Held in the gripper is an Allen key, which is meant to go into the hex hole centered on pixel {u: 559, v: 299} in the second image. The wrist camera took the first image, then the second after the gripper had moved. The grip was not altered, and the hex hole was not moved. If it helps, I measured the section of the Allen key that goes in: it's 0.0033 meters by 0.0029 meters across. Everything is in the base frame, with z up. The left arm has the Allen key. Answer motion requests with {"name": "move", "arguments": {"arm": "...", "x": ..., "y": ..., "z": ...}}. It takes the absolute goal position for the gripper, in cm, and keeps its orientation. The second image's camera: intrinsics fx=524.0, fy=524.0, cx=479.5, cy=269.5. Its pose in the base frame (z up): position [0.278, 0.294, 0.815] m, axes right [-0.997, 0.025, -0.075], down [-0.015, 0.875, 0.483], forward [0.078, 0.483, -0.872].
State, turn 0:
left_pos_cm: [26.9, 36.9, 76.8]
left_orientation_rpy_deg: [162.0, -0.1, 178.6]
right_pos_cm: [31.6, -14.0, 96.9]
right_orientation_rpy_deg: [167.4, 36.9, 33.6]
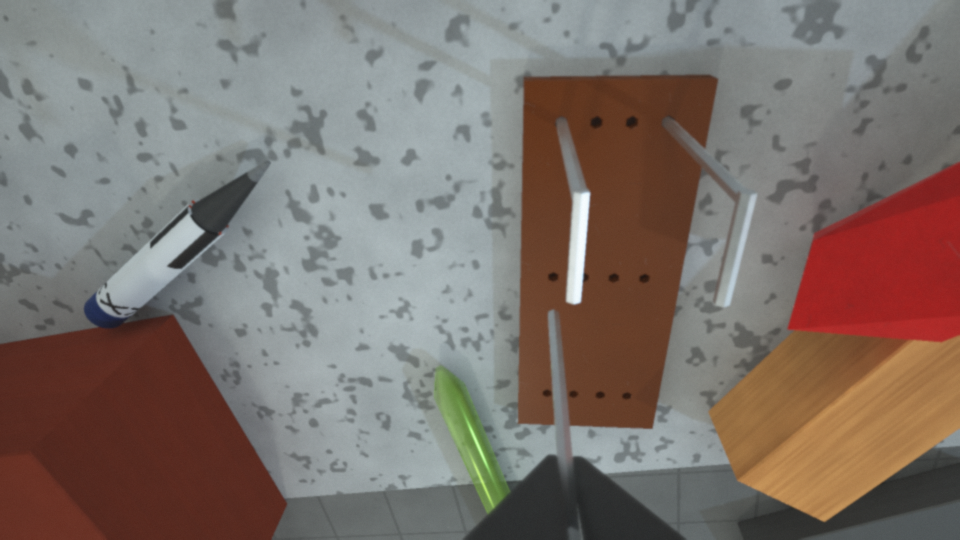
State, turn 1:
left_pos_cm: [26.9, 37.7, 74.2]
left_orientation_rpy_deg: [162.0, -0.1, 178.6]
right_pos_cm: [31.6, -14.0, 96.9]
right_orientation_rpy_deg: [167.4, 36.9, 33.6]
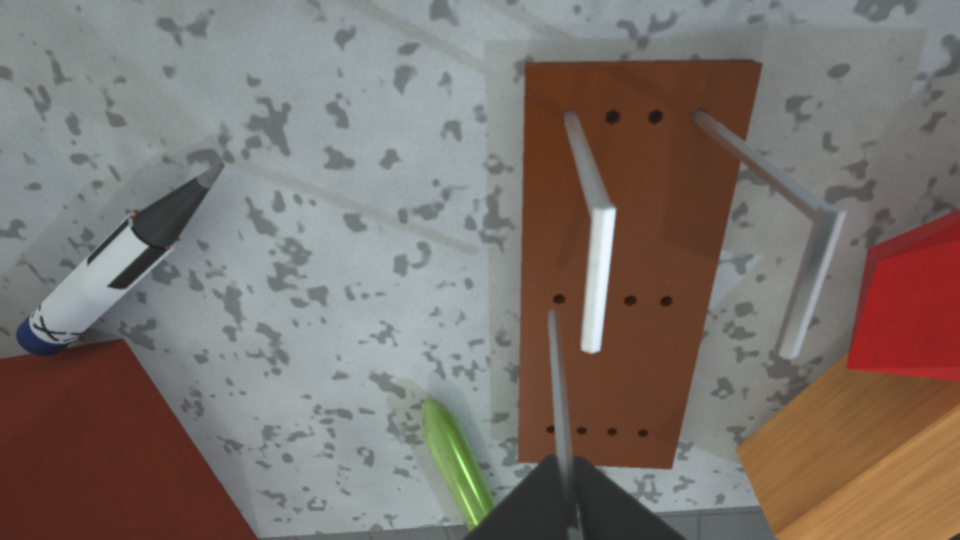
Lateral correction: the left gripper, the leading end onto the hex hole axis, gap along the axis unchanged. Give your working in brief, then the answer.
Now at [26.9, 37.7, 74.2]
Move by [-0.2, 0.2, 0.0]
x: 26.9 - 0.2 = 26.7
y: 37.7 + 0.2 = 37.9
z: 74.2 + 0.0 = 74.2
Answer: {"name": "move", "arguments": {"arm": "left", "x": 26.7, "y": 37.9, "z": 74.2}}
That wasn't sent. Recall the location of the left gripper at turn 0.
[26.9, 36.9, 76.8]
